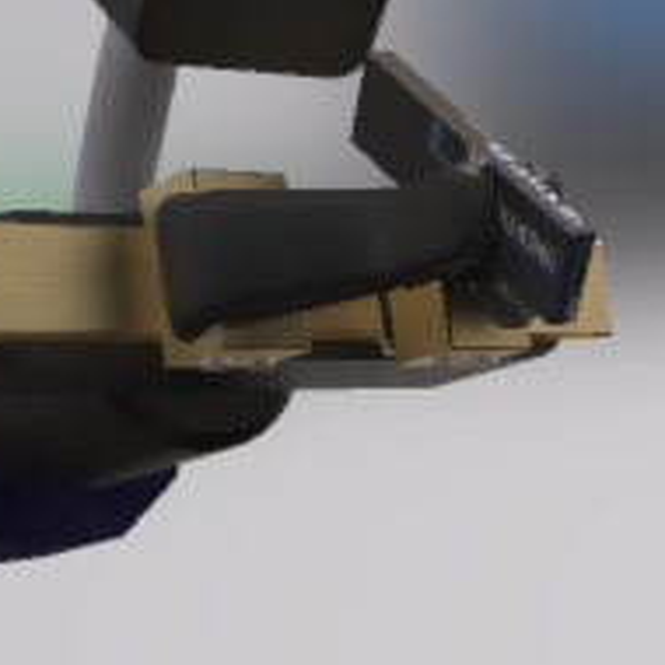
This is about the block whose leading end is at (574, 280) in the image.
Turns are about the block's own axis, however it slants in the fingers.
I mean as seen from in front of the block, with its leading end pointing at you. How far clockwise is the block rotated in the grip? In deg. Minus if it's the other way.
-6
